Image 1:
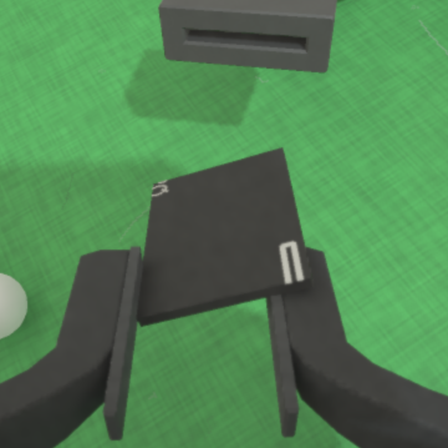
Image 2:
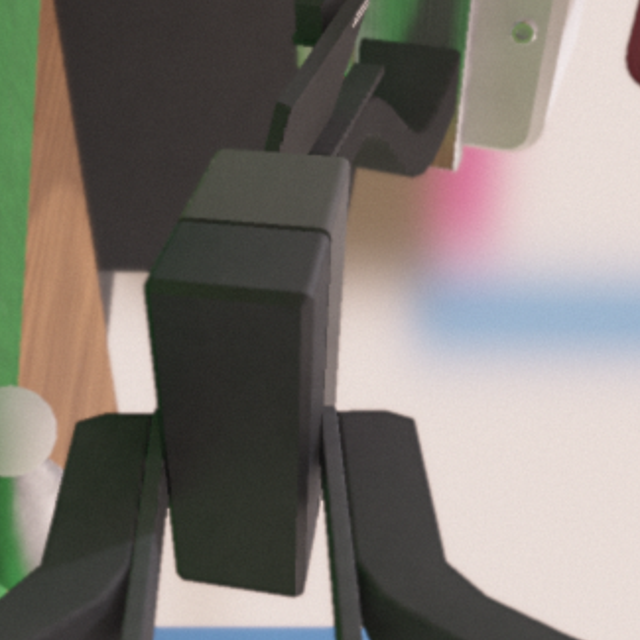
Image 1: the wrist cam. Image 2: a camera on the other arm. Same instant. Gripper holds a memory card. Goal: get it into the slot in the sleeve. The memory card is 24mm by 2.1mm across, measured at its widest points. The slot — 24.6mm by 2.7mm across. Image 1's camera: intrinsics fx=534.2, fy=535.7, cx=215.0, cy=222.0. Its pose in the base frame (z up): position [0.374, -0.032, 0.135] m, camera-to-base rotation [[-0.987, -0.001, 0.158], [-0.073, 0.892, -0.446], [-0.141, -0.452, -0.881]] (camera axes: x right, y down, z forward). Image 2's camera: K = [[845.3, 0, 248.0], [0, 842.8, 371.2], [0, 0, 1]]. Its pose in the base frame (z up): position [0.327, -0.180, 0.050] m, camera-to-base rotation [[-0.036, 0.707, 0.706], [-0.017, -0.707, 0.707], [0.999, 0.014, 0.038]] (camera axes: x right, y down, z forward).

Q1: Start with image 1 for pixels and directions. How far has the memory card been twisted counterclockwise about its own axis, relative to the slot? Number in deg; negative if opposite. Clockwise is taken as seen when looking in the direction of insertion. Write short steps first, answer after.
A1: Across its leading end, its midline runs from [155, 187] to [284, 151]
Matched to the slot, that would run from [150, 171] to [285, 168]
So it's rolled about 17° counterclockwise
So: 17
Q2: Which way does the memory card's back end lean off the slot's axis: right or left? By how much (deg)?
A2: 9° right
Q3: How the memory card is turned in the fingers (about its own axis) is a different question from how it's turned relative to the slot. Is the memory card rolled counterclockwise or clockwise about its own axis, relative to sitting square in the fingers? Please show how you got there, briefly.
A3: Across its leading end, its midline runs from [155, 187] to [284, 151]
Square in the fingers, that would run from [150, 171] to [285, 168]
So it's rolled about 17° counterclockwise
So: Counterclockwise
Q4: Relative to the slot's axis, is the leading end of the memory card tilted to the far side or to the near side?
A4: Far side
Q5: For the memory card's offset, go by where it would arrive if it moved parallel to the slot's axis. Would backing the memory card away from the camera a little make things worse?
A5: Yes
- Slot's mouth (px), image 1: [243, 40]
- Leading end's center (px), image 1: [218, 170]
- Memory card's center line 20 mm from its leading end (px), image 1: [220, 243]
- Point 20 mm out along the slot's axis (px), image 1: [224, 103]
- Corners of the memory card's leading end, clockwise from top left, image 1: [153, 183], [282, 146], [285, 156], [157, 192]
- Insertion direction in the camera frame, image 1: [0.20, -0.76, 0.61]
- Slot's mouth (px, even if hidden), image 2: [281, 306]
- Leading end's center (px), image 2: [264, 176]
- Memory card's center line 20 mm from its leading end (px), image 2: [318, 94]
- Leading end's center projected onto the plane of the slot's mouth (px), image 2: [213, 296]
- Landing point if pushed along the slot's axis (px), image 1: [245, 71]
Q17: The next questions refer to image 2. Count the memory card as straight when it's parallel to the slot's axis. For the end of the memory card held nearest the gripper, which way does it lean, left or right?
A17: right
